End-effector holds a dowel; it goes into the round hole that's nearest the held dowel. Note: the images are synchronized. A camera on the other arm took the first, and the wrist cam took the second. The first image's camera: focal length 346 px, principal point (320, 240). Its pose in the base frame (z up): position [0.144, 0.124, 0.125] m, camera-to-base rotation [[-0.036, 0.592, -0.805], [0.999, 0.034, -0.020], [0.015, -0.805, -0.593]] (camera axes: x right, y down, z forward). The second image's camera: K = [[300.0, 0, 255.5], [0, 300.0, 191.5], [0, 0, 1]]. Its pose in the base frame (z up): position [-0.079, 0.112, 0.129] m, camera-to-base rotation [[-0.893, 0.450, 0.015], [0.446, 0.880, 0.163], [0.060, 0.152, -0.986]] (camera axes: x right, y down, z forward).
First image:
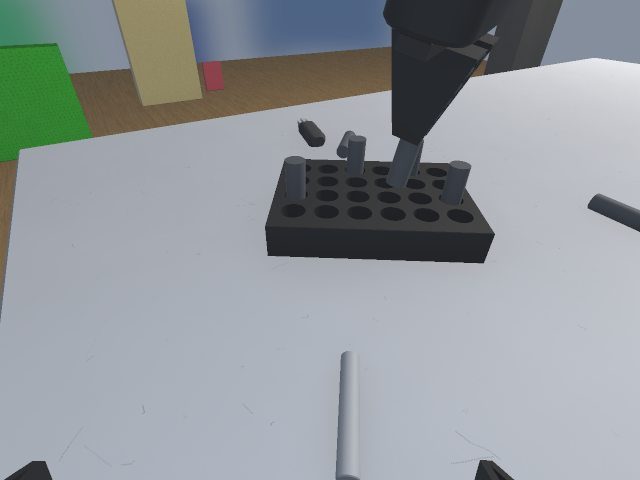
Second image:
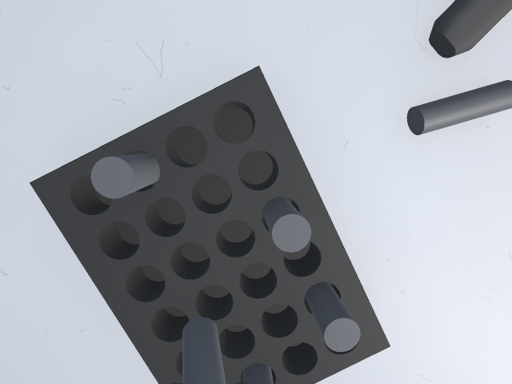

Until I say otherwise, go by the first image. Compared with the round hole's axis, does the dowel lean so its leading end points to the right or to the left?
Left
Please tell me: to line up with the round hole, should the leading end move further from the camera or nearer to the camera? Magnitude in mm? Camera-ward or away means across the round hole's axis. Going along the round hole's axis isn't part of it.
5 mm further
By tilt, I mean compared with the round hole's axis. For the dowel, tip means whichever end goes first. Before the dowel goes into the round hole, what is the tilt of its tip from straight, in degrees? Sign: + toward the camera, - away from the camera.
+8°
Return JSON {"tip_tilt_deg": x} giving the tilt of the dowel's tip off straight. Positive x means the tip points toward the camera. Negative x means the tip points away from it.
{"tip_tilt_deg": 8}
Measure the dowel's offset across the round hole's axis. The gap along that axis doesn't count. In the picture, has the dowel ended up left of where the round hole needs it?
No
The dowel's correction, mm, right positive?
-3 mm
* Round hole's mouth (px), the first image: (388, 197)
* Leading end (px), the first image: (395, 183)
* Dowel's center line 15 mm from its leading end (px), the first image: (404, 159)
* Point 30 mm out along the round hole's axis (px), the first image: (395, 150)
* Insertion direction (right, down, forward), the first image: [-0.02, 0.81, 0.59]
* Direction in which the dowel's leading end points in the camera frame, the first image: [-0.21, 0.84, 0.50]
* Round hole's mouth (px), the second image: (214, 302)
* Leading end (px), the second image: (199, 331)
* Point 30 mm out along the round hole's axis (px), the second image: (206, 356)
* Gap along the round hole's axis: 12 mm
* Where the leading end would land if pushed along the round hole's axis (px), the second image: (203, 312)
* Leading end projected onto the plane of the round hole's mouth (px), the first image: (392, 201)
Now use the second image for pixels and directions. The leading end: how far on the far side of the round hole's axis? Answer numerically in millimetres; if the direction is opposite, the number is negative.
5
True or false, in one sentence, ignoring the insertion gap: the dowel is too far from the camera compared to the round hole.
True, it is too far from the camera.
